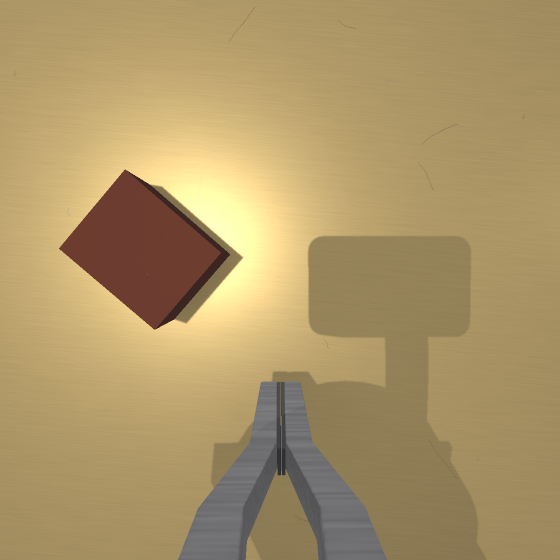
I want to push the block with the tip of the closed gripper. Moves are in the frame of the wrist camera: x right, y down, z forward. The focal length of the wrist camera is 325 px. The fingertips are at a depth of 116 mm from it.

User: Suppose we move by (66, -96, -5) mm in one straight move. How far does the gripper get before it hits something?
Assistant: All the way
